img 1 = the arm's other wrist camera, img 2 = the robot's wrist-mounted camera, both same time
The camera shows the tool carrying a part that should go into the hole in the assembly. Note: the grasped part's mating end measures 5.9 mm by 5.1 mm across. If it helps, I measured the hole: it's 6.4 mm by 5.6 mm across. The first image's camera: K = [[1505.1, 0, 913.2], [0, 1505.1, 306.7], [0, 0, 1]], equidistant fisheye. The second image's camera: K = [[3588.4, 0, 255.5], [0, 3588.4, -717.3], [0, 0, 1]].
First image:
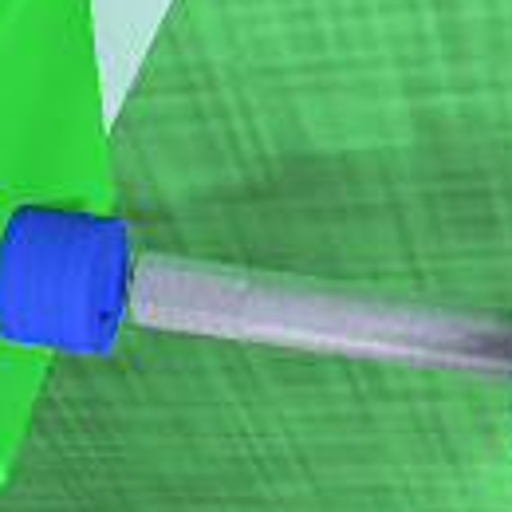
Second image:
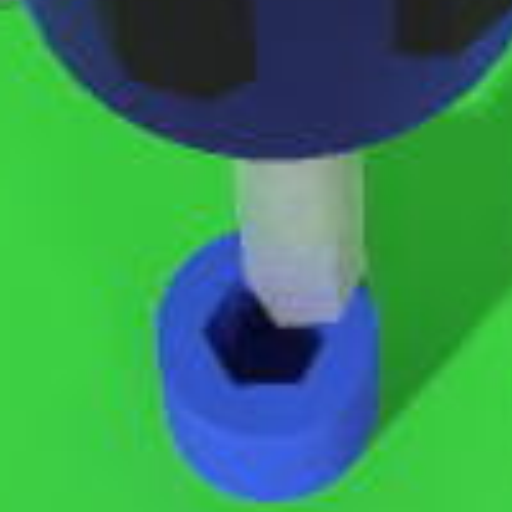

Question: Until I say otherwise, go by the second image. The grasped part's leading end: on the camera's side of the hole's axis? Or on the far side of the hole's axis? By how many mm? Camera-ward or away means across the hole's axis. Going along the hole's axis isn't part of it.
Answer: Far side, 1.8 mm
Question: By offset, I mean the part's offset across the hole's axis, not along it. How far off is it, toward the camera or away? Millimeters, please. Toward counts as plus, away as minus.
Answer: -1.8 mm
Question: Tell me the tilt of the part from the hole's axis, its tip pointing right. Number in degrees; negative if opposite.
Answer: 0
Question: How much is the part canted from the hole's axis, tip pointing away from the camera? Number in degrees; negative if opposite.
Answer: 0
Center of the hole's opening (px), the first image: (108, 285)
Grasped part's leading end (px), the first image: (136, 286)
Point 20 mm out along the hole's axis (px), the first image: (345, 320)
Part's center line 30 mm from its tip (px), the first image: (490, 340)
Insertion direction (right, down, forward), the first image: [-0.96, -0.14, -0.23]
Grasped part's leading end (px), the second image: (305, 277)
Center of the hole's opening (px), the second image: (266, 330)
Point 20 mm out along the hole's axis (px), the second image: (250, 145)
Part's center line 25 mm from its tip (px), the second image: (289, 38)
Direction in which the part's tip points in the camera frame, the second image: [0.04, 0.63, 0.77]
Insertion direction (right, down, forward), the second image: [0.04, 0.64, 0.77]
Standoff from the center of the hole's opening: 1.6 mm
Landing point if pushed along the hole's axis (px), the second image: (306, 291)
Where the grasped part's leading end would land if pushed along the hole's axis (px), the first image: (117, 284)
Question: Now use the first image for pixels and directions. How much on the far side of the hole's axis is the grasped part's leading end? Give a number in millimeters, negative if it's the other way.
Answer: 2.8
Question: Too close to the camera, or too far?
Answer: Too far.
